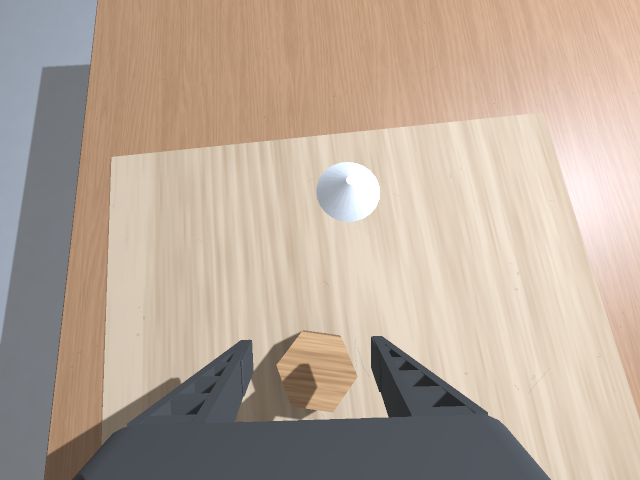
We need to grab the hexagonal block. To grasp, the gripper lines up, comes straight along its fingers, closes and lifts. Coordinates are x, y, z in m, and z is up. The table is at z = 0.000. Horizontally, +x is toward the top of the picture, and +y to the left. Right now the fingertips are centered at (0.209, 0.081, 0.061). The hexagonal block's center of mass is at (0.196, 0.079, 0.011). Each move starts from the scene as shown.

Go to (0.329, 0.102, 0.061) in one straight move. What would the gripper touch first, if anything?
Nothing

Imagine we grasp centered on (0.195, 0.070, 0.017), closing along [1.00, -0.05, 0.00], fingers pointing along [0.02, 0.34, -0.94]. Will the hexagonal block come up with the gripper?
Yes

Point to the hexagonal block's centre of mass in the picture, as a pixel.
(317, 367)

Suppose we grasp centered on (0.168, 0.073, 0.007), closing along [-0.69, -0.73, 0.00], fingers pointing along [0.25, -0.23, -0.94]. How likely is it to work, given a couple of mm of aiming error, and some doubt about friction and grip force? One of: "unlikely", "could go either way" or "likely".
unlikely

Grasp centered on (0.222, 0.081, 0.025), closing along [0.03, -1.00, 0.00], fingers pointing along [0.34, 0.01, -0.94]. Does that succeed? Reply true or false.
false
